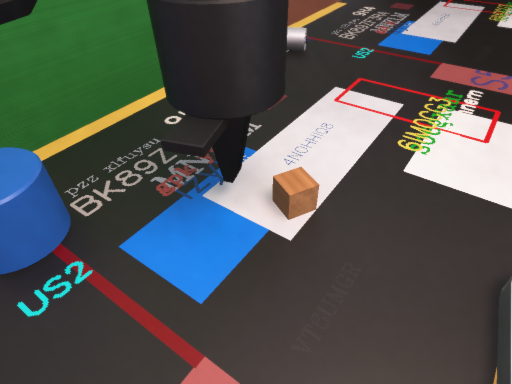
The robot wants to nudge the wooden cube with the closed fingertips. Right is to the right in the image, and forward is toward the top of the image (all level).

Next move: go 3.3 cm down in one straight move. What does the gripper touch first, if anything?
The table
